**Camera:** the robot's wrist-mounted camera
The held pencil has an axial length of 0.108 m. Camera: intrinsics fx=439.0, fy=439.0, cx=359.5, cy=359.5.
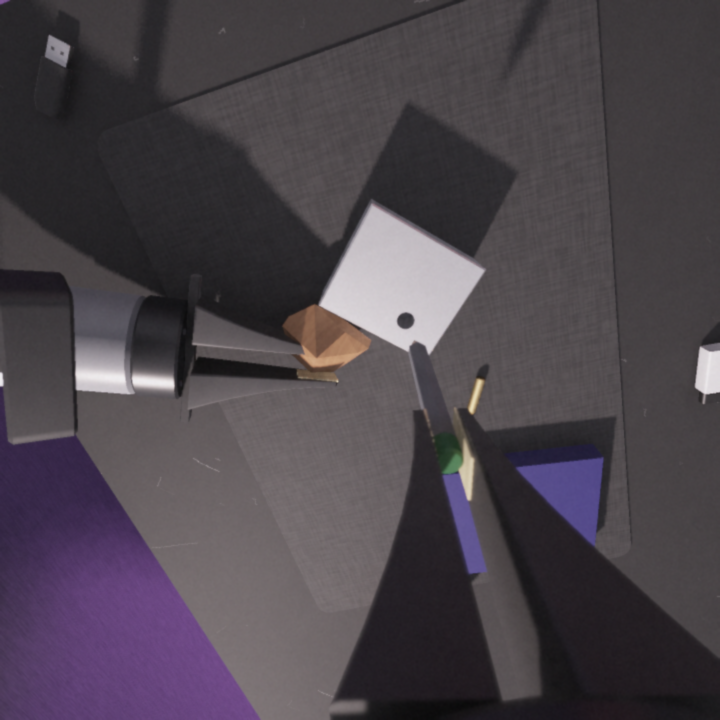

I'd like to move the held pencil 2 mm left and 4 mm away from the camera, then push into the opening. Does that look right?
Yes. It's already straight, so go ahead.

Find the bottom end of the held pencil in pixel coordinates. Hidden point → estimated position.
[414, 340]

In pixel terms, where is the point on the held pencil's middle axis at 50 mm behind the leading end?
[426, 382]

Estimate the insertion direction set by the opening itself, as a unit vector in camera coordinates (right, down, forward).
[0.01, -0.40, 0.91]

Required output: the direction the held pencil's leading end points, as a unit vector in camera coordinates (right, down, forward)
[0.01, -0.40, 0.91]

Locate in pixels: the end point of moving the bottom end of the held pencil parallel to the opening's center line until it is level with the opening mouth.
[406, 314]

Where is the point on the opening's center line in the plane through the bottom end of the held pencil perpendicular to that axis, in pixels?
[413, 348]
